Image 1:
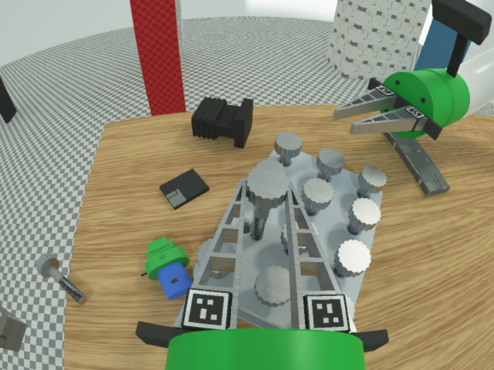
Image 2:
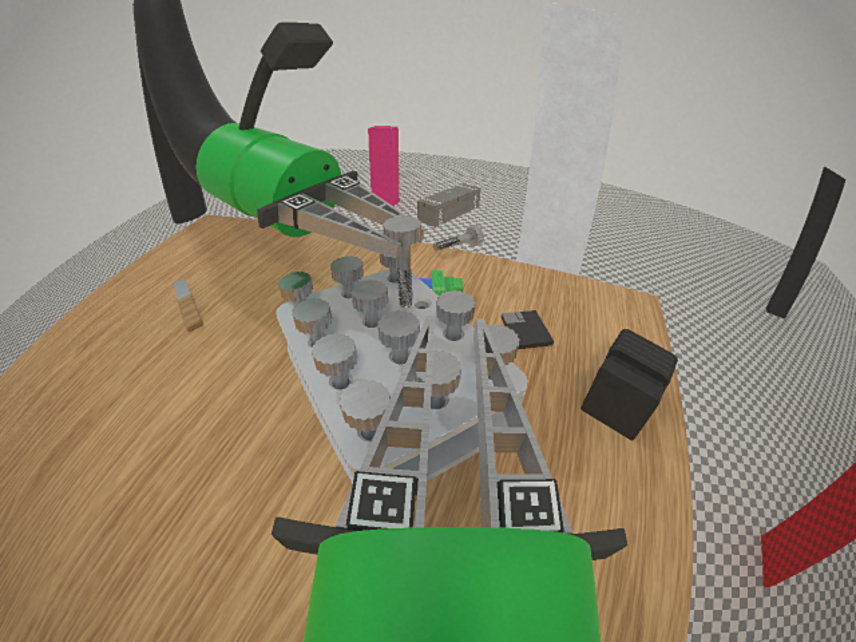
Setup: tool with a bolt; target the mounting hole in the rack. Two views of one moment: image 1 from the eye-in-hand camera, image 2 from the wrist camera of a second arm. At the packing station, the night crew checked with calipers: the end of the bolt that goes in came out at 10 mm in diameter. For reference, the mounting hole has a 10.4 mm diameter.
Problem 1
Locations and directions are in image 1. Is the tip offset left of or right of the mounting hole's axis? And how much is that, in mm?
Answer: right, 9.0 mm
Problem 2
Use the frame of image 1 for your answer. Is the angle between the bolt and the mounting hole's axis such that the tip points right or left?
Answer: left
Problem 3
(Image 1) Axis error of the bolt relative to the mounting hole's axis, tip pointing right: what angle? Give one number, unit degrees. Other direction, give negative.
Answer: -2
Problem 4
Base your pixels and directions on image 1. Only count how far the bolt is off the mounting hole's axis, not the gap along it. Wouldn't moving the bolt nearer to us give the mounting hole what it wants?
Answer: No
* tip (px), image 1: (256, 235)
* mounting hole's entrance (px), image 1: (245, 226)
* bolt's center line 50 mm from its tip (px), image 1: (265, 195)
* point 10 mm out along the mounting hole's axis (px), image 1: (245, 219)
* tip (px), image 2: (406, 303)
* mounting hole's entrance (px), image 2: (421, 302)
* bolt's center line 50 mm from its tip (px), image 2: (402, 242)
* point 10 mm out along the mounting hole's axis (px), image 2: (421, 291)
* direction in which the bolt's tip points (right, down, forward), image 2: [0.01, 0.75, 0.66]
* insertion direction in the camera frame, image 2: [-0.01, 0.77, 0.64]
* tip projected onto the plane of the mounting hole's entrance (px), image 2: (406, 305)
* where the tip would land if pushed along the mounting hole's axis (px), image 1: (256, 236)
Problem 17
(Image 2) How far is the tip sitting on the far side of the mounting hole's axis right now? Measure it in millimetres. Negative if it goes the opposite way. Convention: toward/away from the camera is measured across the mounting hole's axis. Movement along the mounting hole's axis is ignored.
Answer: -2.5
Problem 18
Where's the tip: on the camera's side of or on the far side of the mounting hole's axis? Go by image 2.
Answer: camera's side
